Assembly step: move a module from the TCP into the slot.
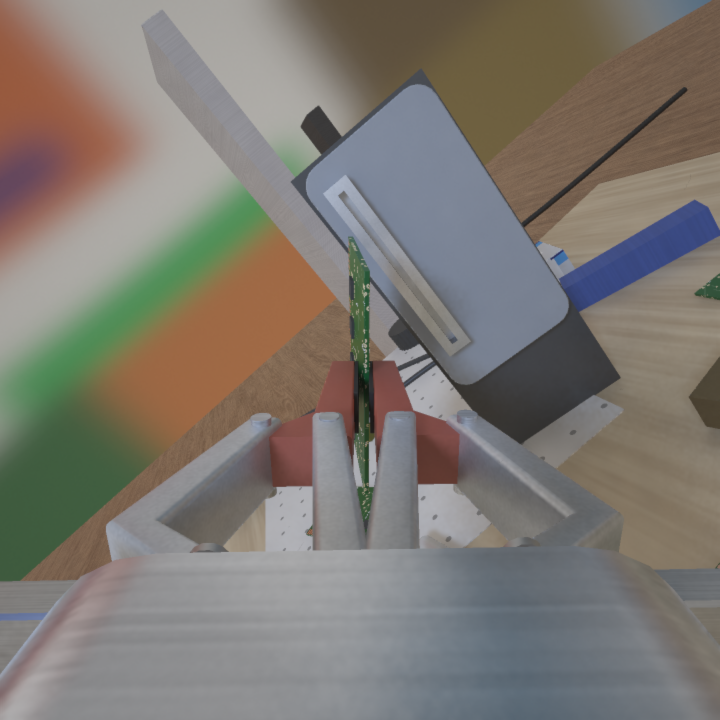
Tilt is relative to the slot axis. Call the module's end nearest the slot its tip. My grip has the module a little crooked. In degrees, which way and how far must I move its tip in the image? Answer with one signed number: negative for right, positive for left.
-5.1°
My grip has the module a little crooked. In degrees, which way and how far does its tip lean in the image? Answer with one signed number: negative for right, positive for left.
5.1°
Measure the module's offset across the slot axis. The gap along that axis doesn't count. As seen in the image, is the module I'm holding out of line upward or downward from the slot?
downward
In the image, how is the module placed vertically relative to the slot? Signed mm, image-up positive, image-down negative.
-20.4 mm
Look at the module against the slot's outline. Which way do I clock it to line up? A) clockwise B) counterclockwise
B
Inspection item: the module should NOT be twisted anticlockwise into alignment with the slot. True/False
False
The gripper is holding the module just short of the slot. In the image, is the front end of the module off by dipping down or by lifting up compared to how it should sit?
up
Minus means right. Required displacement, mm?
-21.5 mm
